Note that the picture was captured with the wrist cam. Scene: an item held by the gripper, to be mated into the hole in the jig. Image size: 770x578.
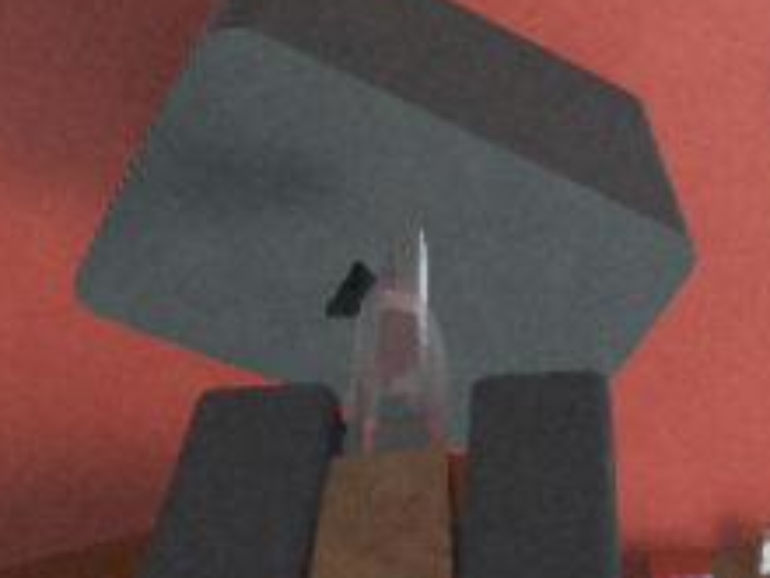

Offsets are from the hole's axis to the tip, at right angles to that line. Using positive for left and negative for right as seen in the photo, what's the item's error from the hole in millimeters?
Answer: -5.0 mm

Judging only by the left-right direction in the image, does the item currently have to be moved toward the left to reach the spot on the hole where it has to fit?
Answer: Yes

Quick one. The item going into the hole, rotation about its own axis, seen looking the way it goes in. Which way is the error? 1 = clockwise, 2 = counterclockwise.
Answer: 2

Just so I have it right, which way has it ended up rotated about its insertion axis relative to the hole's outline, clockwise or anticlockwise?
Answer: Anticlockwise

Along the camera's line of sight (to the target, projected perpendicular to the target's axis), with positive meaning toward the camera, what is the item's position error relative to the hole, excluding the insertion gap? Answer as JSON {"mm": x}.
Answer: {"mm": 11.8}

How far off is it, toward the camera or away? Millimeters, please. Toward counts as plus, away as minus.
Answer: +11.8 mm

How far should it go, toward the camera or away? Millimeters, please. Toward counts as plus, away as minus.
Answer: -11.8 mm
